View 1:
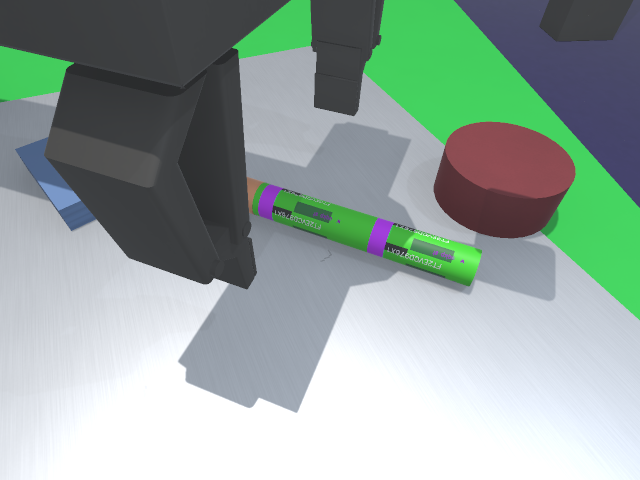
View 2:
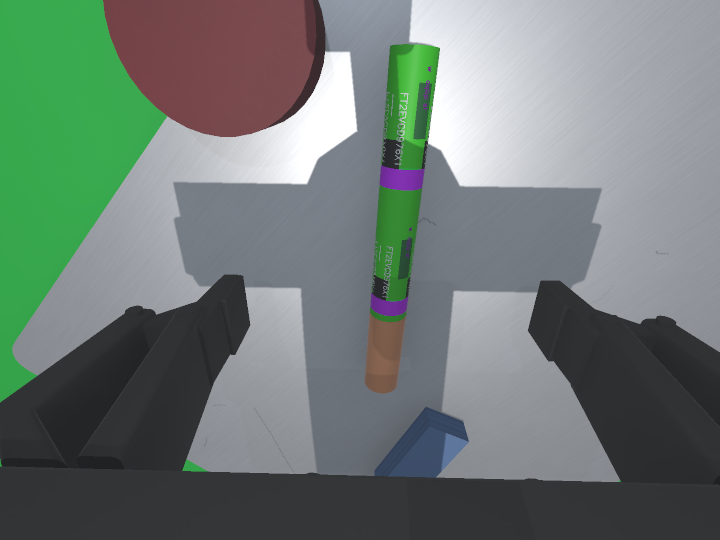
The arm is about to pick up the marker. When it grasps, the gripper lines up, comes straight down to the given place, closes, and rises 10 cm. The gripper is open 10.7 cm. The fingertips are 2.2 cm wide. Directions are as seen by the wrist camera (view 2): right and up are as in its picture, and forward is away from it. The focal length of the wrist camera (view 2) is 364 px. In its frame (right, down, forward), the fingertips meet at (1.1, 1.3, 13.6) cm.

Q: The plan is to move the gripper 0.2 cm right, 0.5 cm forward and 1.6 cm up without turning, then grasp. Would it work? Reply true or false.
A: false

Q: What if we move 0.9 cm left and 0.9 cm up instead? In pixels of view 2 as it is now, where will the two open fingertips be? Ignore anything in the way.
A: (222, 278) and (507, 283)

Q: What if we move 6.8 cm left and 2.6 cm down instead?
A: (65, 370) and (349, 376)

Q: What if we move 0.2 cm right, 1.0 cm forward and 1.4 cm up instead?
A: (259, 263) and (527, 268)

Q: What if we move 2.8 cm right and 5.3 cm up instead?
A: (322, 159) and (608, 163)

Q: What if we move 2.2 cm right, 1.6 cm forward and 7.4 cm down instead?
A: (310, 473) and (567, 480)

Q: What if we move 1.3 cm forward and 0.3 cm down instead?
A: (257, 306) and (518, 311)

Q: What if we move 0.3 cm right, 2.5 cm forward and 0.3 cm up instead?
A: (270, 289) and (512, 294)
